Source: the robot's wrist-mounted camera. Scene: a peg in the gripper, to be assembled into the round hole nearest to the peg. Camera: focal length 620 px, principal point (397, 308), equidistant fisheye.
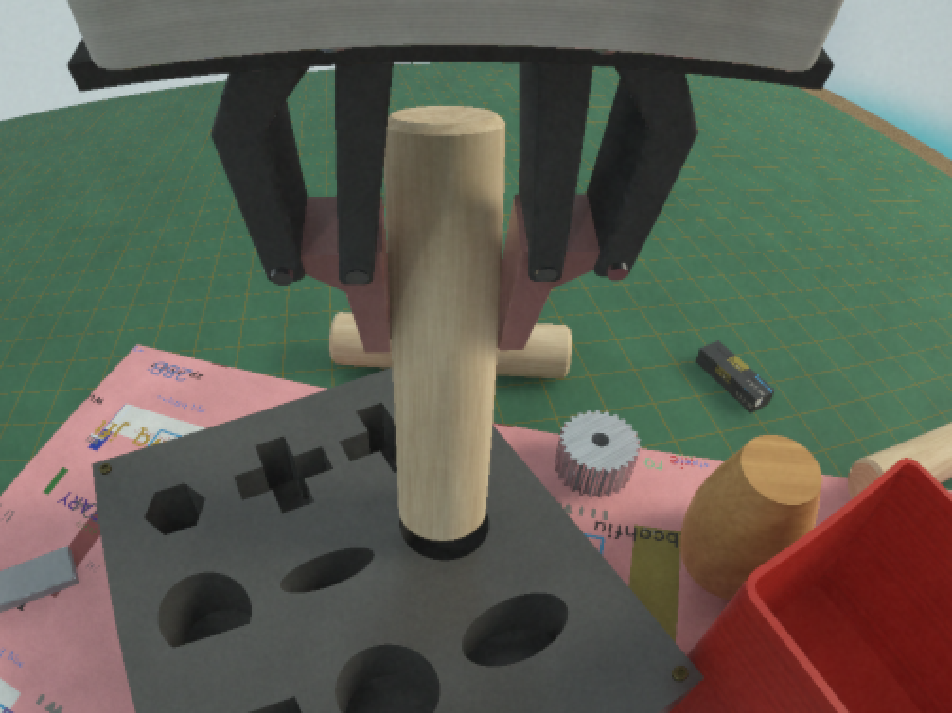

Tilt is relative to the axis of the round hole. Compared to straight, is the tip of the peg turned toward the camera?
Yes
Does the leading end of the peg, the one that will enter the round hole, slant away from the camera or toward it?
toward
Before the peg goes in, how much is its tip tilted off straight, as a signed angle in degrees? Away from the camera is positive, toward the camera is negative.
-8°
